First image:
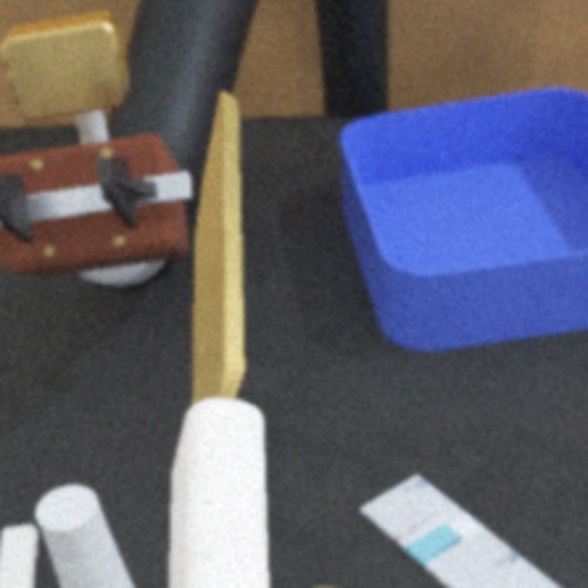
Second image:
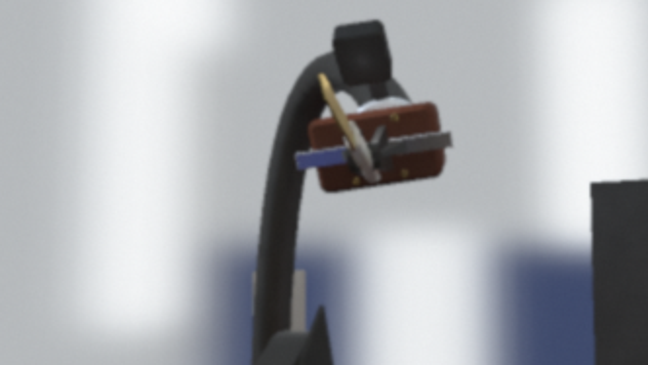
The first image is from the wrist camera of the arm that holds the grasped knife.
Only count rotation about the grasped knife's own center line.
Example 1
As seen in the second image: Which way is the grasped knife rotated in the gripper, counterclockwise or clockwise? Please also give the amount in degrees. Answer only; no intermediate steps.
10° counterclockwise

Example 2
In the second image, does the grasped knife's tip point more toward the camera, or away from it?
Toward
